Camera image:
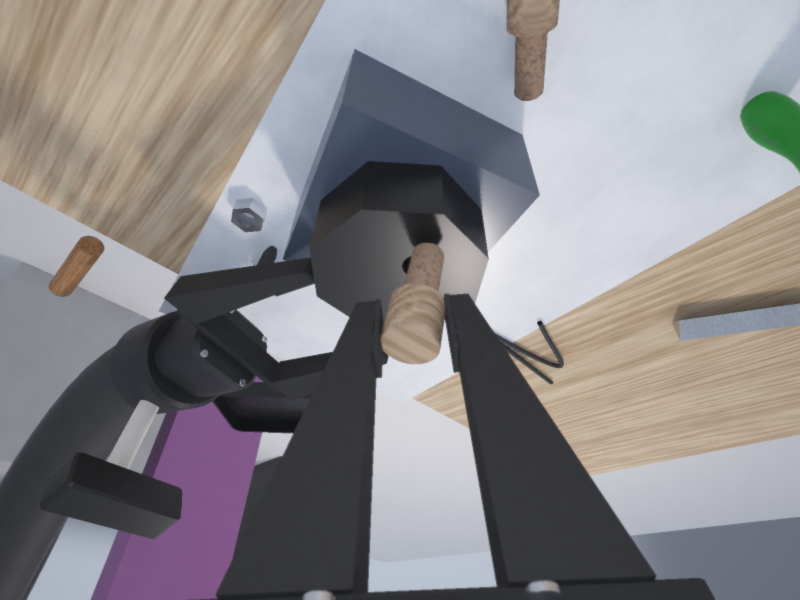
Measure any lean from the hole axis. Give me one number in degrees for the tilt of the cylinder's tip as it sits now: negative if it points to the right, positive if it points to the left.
-8°

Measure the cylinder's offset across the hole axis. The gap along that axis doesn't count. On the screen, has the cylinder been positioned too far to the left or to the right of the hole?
It has been positioned too far to the right.

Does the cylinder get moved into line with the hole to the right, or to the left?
left

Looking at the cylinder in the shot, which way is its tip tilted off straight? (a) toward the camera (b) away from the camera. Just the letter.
b

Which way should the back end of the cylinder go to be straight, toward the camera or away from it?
Away from the camera, by 5°.

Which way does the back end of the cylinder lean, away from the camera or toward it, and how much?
Toward the camera, 5 degrees.

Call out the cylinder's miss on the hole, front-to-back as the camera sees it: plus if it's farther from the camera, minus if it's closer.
-11.4 mm

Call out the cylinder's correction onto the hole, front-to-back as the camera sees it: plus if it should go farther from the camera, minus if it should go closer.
+11.4 mm

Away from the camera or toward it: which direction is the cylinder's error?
Toward the camera.
